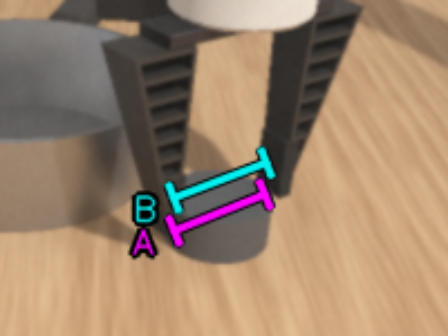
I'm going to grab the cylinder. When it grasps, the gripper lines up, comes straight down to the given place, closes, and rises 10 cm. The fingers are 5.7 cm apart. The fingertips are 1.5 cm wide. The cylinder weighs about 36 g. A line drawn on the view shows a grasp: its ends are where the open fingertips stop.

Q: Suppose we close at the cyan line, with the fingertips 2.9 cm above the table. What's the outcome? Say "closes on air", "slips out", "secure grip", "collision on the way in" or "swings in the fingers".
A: closes on air
